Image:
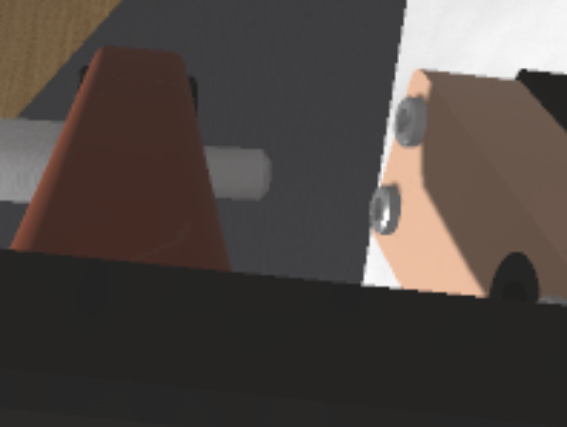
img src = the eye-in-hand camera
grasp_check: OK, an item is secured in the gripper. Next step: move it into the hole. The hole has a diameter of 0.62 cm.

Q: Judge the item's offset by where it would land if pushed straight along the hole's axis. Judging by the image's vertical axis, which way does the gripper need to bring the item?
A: Down
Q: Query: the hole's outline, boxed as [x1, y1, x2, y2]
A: [498, 277, 528, 341]
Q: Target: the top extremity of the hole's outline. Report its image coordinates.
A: (515, 277)
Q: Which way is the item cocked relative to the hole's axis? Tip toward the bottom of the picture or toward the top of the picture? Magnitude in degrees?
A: up, 2 degrees
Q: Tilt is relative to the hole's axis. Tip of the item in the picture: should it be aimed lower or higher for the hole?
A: lower
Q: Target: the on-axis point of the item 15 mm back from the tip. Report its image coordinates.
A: (129, 166)
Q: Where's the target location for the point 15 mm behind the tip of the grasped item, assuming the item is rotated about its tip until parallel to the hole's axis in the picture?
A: (132, 161)
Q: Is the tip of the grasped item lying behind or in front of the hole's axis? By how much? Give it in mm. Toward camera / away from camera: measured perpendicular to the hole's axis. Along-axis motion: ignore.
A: behind, 18.6 mm
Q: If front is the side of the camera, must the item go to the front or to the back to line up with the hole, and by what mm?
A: To the front, 18.6 mm.
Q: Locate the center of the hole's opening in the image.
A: (513, 309)
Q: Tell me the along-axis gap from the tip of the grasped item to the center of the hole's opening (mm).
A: 20.4 mm
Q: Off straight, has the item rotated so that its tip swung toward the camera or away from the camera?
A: Toward the camera
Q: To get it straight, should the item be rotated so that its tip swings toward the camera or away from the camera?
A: Away from the camera
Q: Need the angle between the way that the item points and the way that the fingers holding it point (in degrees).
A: 85 degrees
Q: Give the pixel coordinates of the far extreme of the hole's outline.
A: (499, 307)
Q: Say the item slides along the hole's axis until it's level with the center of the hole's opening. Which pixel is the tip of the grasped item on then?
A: (446, 193)
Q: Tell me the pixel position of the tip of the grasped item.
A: (267, 175)
